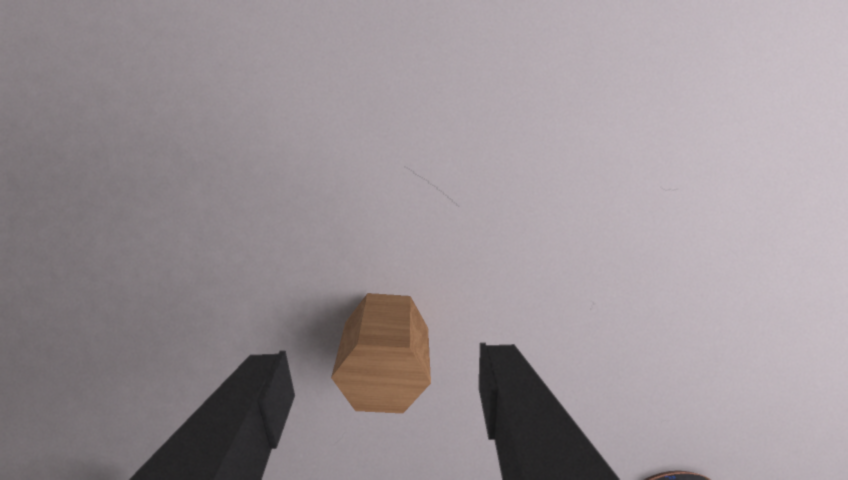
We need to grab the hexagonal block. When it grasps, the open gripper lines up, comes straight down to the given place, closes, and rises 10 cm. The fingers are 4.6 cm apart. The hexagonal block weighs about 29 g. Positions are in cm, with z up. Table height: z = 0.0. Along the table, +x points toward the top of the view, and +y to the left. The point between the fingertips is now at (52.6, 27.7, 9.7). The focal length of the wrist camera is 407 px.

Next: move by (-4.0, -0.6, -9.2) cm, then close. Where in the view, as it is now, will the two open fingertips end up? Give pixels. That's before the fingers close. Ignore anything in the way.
(366, 302) and (460, 298)

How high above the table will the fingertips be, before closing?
0.5 cm

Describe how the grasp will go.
A finger hits the hexagonal block on the way in.

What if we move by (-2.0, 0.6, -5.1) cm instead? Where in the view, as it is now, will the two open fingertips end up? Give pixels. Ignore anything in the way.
(320, 317) and (441, 312)

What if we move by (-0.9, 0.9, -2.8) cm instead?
(290, 331) and (436, 325)
